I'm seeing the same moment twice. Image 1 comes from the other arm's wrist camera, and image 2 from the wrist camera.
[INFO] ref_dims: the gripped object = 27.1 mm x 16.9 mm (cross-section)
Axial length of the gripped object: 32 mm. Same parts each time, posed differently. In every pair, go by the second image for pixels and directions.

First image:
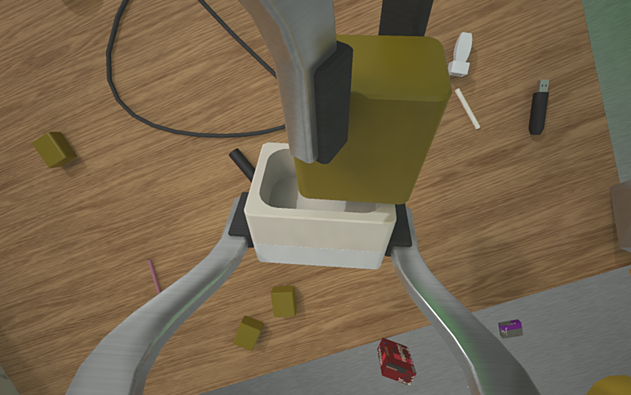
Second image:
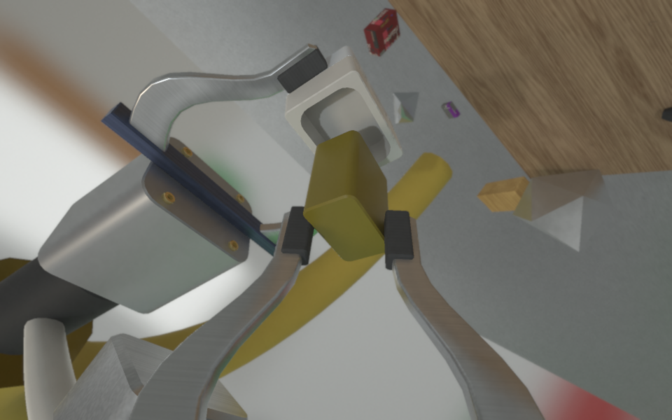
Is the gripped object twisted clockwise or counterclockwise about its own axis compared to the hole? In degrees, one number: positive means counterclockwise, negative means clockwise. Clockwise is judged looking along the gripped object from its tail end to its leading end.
-2

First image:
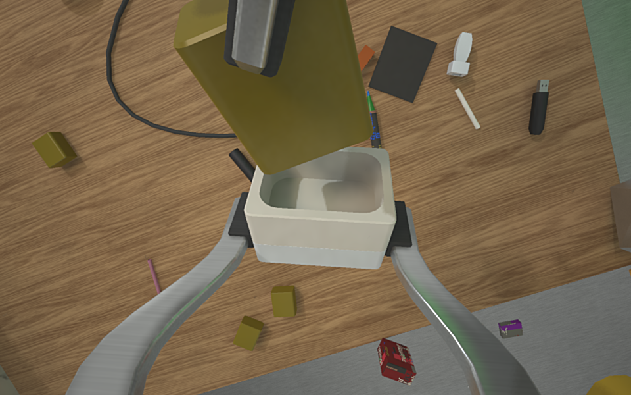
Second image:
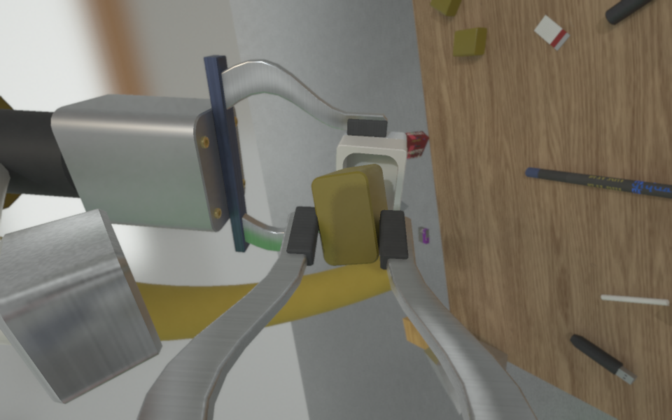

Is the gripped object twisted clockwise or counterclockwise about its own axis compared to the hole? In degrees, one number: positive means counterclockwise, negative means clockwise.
15

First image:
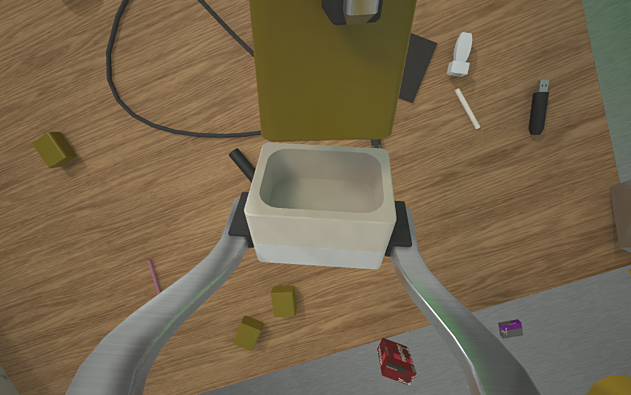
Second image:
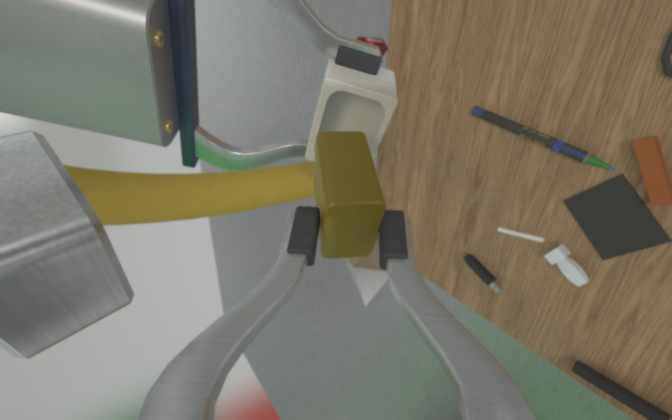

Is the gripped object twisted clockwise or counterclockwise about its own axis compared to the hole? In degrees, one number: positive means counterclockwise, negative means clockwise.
10

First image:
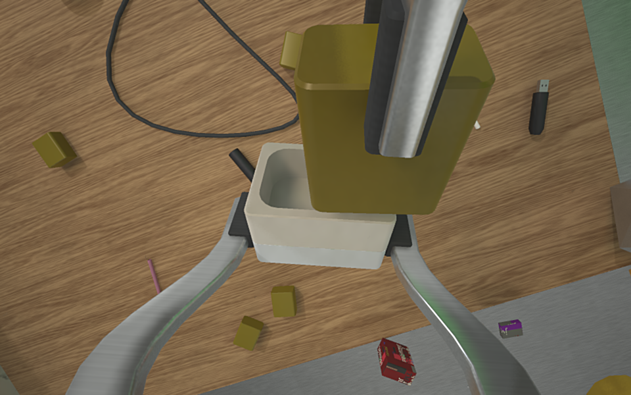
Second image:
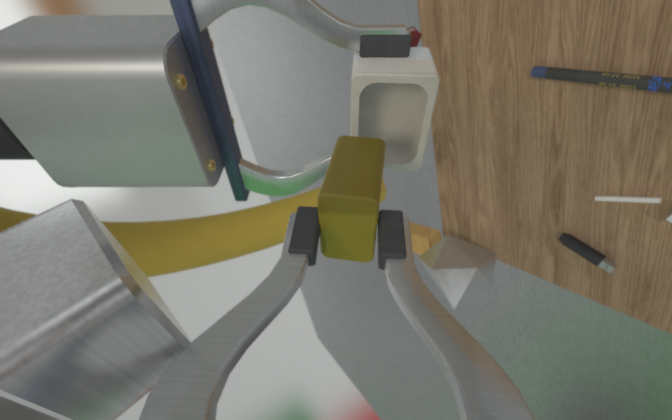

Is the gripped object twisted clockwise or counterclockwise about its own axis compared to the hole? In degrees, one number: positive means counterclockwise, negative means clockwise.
0
